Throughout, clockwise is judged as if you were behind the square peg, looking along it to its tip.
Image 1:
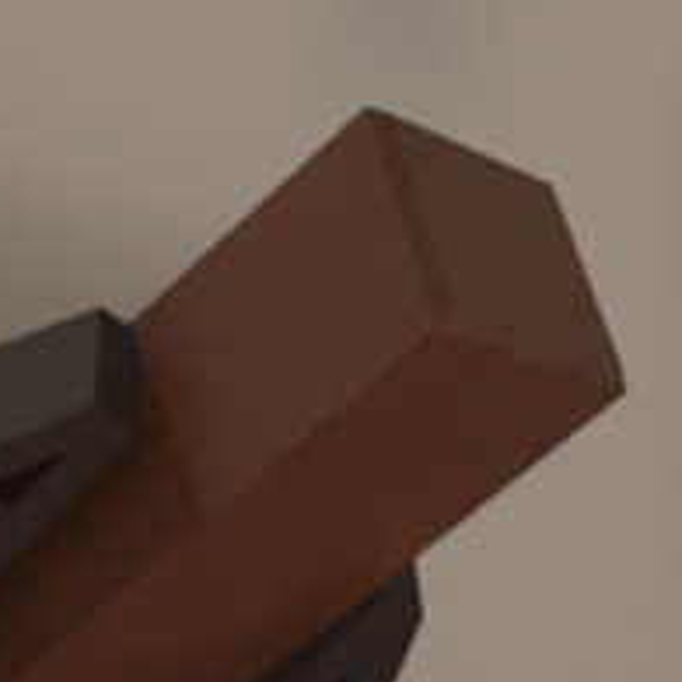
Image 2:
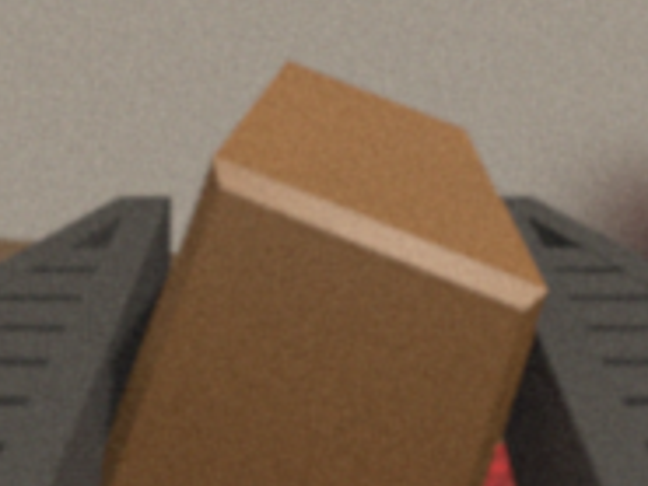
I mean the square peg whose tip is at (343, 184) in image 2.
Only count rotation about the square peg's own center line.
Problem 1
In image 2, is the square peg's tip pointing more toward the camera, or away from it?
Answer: away

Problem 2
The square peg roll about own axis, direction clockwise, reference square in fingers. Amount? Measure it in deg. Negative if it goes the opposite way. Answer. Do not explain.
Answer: 20

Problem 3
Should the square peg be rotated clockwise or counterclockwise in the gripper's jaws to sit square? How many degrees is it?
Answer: counterclockwise, 20 degrees
